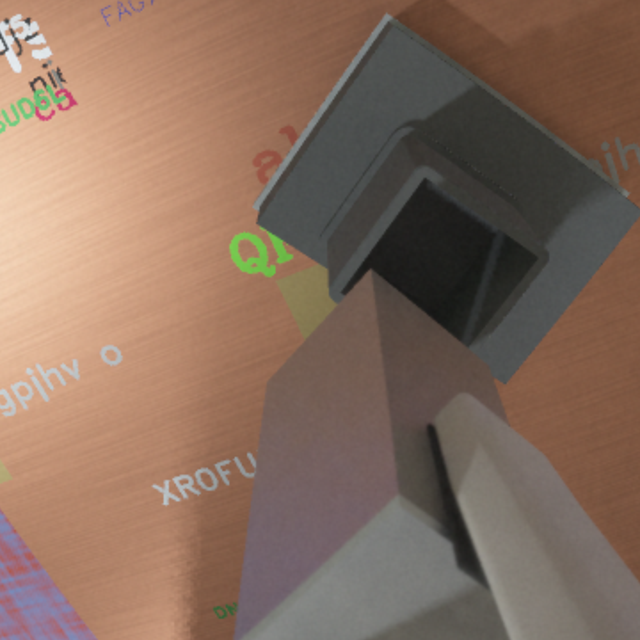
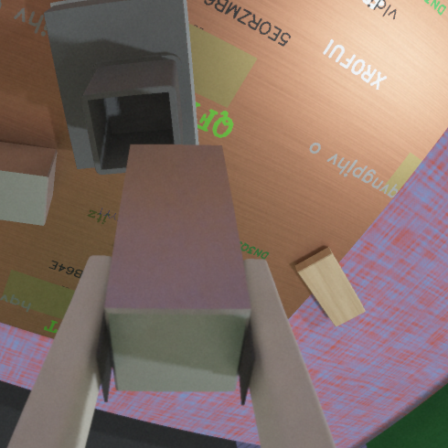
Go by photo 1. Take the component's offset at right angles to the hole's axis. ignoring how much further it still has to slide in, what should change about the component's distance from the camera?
make it closer

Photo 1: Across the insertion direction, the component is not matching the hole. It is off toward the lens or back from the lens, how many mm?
Back from the lens, 5.4 mm.

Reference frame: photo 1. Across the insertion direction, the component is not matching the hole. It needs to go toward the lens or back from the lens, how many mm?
Toward the lens, 5.4 mm.

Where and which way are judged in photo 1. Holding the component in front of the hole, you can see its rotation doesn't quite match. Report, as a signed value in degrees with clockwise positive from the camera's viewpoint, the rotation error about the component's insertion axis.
+6 degrees

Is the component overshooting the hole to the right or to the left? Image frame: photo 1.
left

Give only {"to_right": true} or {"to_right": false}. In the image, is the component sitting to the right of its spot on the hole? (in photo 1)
{"to_right": false}

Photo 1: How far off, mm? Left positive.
17.7 mm
